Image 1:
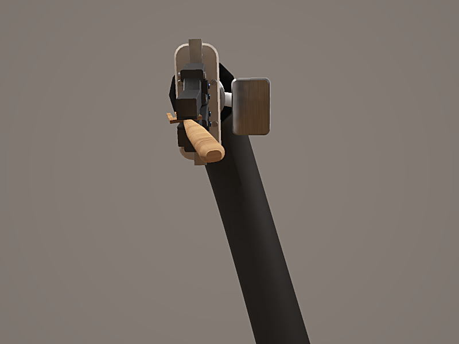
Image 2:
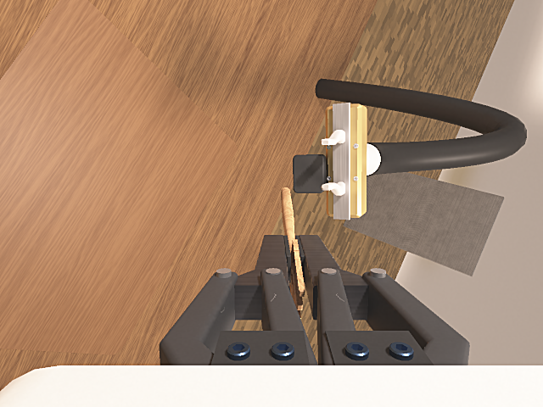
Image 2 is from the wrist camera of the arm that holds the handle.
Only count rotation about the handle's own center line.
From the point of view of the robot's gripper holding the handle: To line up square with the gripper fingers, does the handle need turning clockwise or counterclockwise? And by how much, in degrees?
counterclockwise, 5°

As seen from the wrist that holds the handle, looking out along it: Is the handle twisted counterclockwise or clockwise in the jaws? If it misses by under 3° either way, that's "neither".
clockwise

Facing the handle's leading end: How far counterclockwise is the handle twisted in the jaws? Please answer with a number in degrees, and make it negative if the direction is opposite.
5
